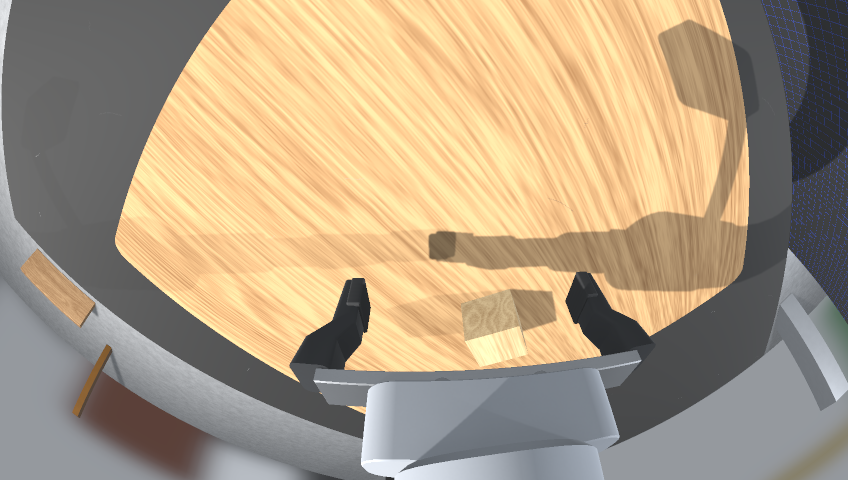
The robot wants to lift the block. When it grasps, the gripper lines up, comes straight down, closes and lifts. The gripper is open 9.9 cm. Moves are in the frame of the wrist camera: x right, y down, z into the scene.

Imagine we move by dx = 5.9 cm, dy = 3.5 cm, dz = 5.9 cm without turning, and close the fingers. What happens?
A finger hits the block on the way in.

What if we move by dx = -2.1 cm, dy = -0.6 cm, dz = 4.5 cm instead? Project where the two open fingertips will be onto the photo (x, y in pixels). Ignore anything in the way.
[347, 271] and [508, 268]

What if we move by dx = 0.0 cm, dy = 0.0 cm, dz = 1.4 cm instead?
[372, 288] and [558, 283]
